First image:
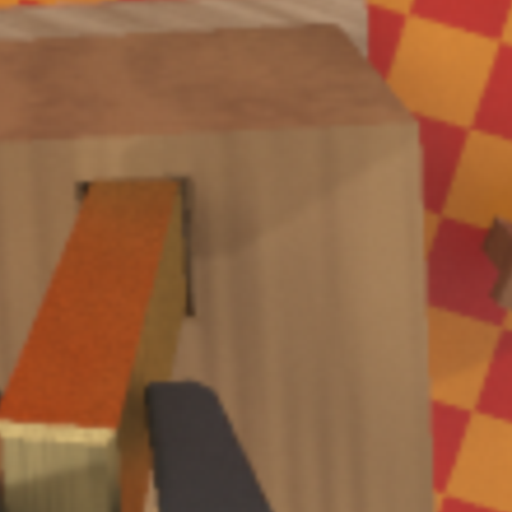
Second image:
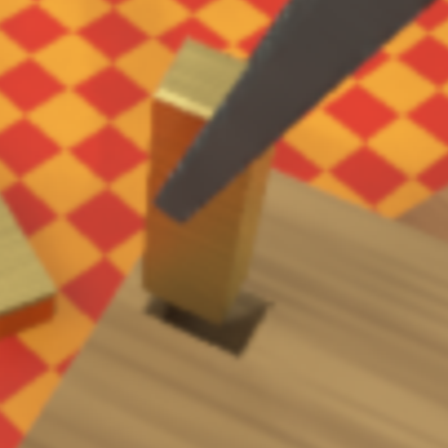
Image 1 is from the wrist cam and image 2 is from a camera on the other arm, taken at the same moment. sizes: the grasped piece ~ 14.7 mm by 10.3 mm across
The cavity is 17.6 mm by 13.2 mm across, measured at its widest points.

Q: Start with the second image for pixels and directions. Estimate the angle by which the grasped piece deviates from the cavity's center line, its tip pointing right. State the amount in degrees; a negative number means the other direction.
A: 3

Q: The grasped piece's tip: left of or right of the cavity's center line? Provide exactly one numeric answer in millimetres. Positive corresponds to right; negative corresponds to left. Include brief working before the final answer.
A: Tip at (193, 284), cavity at (208, 305)
Gap along the axis ≈ 3.3 mm
Pushed straight in, it lands at (190, 296)
Its miss has a component of 19.4 px left
Scale that way ≈ 5.96 px/mm
Offset = 19.4 / 5.96 = 3.3 mm
Final answer: -3.3

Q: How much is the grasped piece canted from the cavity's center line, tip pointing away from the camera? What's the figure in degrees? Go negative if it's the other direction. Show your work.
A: If it were straight, the grasped piece would be seen about 38° from end-on
It's seen about 27° from end-on
Its back end leans 38 - 27 = 11° toward the camera, so its tip points away from the camera
Final answer: 11

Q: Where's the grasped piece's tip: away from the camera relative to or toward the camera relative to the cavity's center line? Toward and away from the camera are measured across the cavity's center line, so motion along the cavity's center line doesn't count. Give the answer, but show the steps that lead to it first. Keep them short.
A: The second image: tip at (193, 284), cavity at (208, 305)
The first image: tip at (140, 236), cavity at (138, 251)
Let g be the gap along the axis, d the offset away from the second image's camera, and s the offset to the right in the second image
s ≈ -3.3 mm
In the second image it looks 2.7 mm out along the axis: 0.6 g + 0.8 d + 0.01 s = 2.7
In the first image it looks 0.6 mm across the axis (right is positive): 1.0 d + 0.1 s = 0.6
Solving: g = 3.3 mm, d = 0.9 mm
Final answer: away
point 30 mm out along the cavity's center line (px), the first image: (160, 373)
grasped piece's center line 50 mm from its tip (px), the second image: (217, 115)
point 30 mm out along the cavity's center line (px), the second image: (240, 189)
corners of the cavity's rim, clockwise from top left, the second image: (177, 257), (271, 299), (240, 355), (144, 311)
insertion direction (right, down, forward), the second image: [-0.04, 0.60, 0.80]
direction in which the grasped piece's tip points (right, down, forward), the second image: [0.06, 0.46, 0.88]
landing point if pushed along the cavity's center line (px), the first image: (138, 225)

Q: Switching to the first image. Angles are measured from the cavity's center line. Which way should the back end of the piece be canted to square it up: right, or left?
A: It should be canted right.

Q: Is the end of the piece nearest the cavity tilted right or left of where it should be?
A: right
